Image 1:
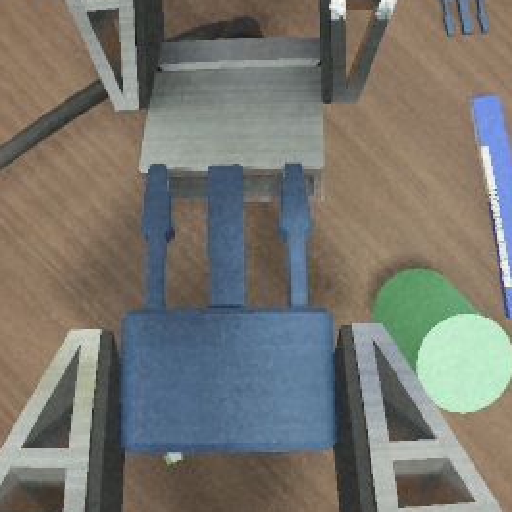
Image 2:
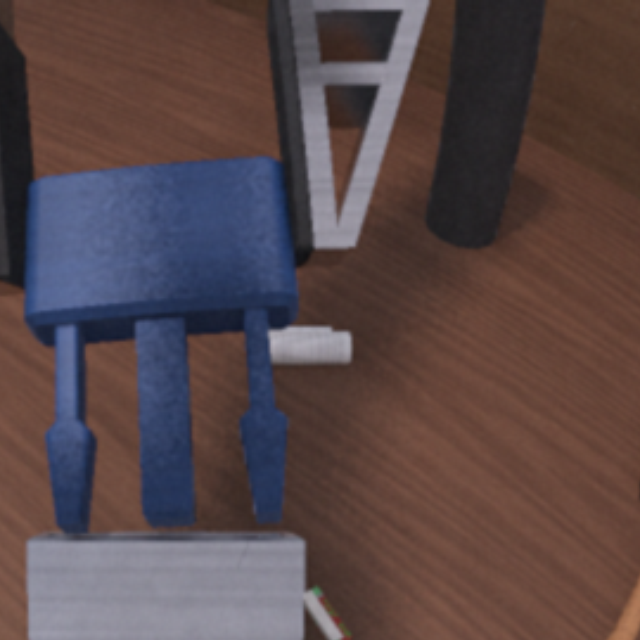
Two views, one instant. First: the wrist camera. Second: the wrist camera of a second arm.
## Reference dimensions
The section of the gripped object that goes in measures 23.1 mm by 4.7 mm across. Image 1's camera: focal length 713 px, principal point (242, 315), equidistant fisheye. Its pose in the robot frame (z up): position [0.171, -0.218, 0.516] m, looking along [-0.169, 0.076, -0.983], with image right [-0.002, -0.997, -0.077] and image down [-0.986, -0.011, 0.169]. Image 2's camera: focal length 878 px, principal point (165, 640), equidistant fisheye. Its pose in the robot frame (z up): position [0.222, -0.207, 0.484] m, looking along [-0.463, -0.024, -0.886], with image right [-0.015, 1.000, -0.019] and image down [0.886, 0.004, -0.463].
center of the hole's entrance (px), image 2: (165, 534)
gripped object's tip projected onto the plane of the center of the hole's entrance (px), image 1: (226, 162)
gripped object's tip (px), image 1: (225, 169)

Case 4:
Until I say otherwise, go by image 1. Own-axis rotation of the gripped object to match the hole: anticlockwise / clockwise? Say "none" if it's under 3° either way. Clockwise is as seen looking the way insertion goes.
anticlockwise
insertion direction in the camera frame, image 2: [0.00, 0.98, 0.18]
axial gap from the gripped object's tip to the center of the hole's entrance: 1.4 mm

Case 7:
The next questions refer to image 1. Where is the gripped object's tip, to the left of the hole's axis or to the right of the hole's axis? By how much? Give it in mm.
1.2 mm left

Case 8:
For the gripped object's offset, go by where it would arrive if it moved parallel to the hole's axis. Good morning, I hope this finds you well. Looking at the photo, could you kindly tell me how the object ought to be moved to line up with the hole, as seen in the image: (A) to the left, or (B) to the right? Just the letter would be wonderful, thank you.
B
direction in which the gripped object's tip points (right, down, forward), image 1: [-0.02, -0.98, 0.22]
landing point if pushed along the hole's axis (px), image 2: (170, 537)
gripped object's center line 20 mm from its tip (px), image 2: (162, 328)
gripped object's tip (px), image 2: (170, 522)
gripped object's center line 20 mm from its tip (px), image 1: (226, 310)

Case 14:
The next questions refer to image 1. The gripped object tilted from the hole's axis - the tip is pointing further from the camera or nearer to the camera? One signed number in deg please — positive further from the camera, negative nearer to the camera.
-15.2

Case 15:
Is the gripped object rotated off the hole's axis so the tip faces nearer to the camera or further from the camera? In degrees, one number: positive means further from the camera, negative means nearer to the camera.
-15.2
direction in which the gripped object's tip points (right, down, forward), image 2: [0.04, 1.00, -0.09]
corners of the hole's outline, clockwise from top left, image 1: (150, 177), (313, 174), (313, 196), (156, 199)
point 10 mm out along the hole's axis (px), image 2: (165, 433)
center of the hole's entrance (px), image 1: (232, 186)

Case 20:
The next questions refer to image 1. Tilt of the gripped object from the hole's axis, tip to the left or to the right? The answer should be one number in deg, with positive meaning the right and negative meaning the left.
-4.4

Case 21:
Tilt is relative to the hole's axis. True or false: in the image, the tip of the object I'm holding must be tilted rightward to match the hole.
True

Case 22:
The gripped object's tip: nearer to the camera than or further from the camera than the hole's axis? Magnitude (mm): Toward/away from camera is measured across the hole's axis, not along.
5.4 mm nearer

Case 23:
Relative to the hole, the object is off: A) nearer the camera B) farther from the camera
A
